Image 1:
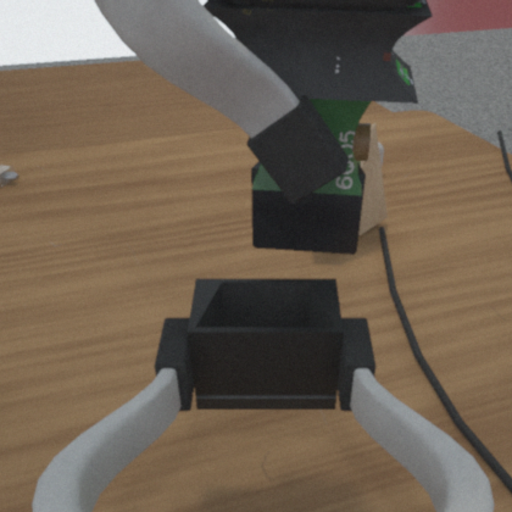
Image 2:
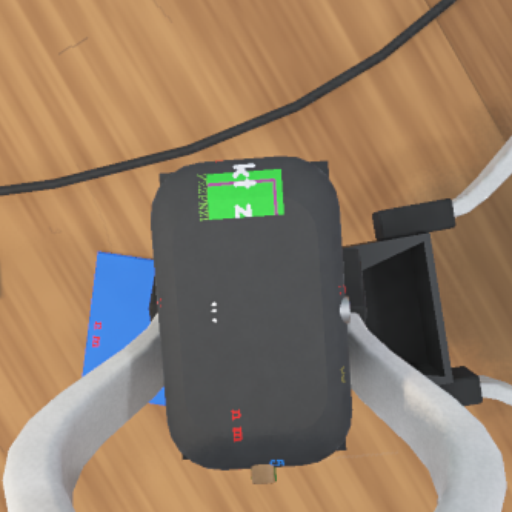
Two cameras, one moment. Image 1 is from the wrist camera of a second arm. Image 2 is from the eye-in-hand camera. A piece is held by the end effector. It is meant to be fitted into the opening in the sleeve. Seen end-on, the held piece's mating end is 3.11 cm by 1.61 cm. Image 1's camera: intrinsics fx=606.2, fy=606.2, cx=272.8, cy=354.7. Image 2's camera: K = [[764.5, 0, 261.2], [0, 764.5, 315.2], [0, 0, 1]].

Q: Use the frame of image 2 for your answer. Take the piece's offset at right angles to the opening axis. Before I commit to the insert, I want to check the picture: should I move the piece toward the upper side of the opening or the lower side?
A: Move it toward the lower side in the picture.
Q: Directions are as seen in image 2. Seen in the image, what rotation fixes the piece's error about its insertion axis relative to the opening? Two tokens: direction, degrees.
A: anticlockwise 6
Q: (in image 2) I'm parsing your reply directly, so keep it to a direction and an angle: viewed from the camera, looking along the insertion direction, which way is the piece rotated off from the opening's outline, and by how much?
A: clockwise 6°
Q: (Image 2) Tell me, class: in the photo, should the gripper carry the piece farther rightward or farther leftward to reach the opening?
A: It should carry it farther rightward.
